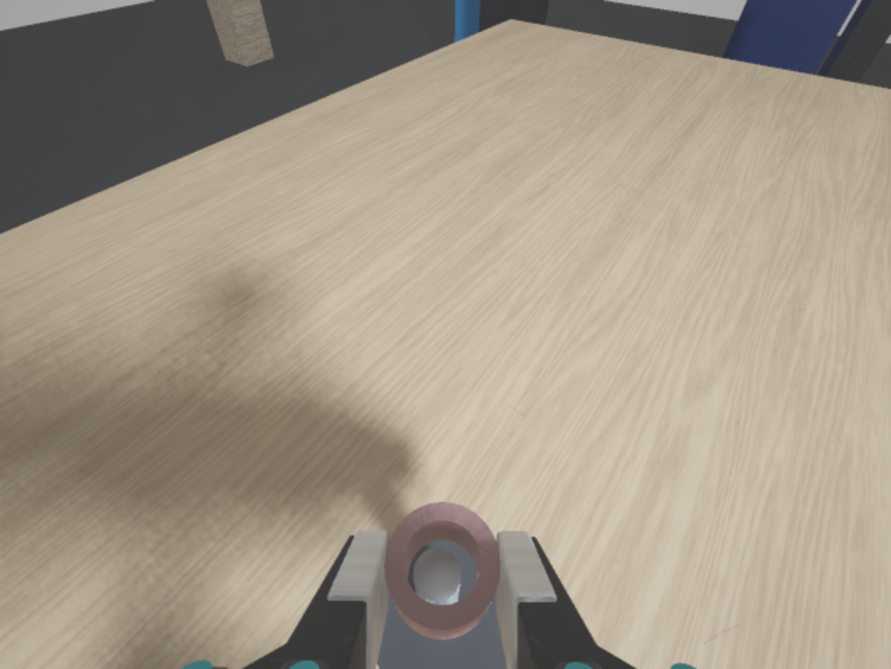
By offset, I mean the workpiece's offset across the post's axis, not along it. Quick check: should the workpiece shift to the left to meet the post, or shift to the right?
It should shift to the left.
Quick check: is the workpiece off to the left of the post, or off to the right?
It's off to the right.
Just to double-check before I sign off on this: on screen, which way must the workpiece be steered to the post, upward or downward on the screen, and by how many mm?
Upward, 2.6 mm
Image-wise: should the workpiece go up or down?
Up
